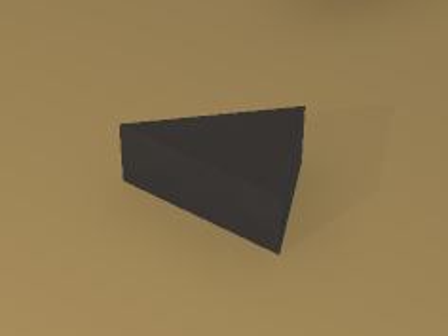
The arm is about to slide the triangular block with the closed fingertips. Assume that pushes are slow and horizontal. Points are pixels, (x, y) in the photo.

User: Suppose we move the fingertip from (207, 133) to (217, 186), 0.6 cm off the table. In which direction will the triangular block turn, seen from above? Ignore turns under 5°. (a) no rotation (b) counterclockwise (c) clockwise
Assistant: b
